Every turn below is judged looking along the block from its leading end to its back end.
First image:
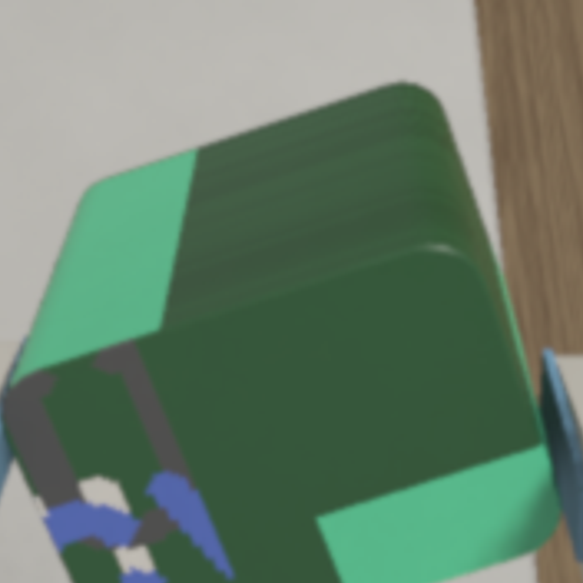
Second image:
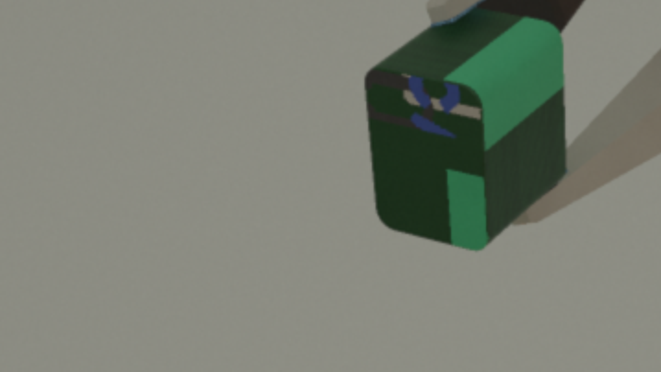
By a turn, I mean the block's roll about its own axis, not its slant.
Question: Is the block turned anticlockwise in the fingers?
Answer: No

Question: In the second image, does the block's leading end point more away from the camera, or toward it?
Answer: Toward

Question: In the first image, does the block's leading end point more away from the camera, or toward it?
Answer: Away
